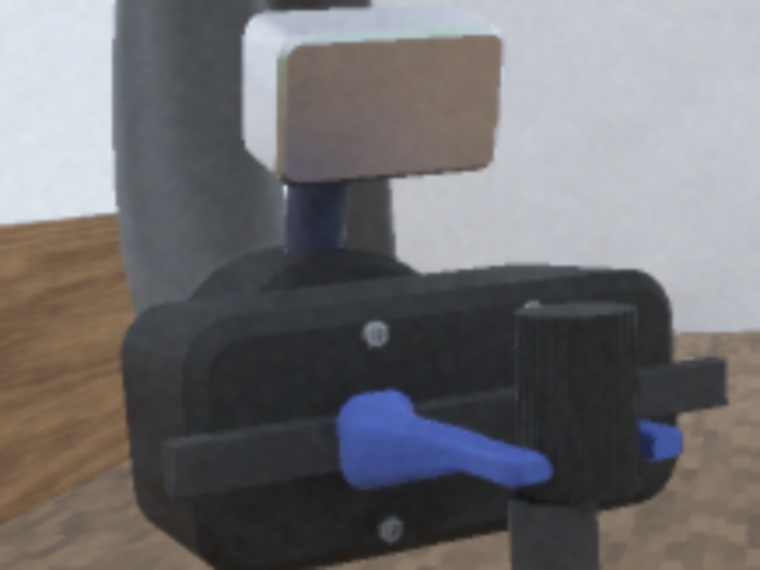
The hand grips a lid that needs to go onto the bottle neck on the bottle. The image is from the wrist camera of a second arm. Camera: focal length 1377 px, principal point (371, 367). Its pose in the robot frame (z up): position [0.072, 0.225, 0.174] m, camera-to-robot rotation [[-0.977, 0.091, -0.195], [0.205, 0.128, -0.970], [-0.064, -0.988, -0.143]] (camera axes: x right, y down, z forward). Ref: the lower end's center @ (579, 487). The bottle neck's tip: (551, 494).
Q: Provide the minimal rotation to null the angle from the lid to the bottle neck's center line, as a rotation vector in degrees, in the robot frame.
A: [0, 1, 0]
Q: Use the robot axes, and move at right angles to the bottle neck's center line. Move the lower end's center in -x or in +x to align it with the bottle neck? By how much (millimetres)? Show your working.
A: Move right ≈ -4.6 mm, along [-0.94, 0.33, 0.00]
Move away from the camera ≈ -1.5 mm, along [-0.33, -0.94, 0.00]
x: -4.6 × -0.94 + -1.5 × -0.33 = 4.8 mm
Answer: 4.8 mm +x
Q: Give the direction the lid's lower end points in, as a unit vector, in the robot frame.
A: [0.01, -0.01, -1.00]
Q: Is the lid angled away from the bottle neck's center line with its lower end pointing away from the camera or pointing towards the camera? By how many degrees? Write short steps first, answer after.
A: If it were straight, the lid would be seen about 76° from end-on
It's seen about 76° from end-on
Its top leans 76 - 76 = 0°
Answer: 0 degrees
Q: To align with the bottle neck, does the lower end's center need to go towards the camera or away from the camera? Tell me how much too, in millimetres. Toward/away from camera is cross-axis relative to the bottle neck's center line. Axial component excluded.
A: Can't tell exactly from this view: somewhere between 8.0 mm towards and 3.0 mm away. A closer look or another angle would help.
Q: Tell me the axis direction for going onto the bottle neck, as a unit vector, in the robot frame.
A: [0.00, 0.00, -1.00]
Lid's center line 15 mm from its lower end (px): (577, 399)
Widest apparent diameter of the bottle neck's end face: 90 px
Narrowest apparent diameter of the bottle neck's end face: 21 px
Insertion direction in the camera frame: [0.06, 0.99, 0.14]
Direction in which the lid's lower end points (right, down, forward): [0.05, 0.99, 0.15]
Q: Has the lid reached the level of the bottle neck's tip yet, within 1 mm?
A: Yes
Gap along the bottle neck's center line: 0.7 mm
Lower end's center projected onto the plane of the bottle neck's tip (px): (579, 491)
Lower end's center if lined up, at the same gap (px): (551, 490)
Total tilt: 1 degree
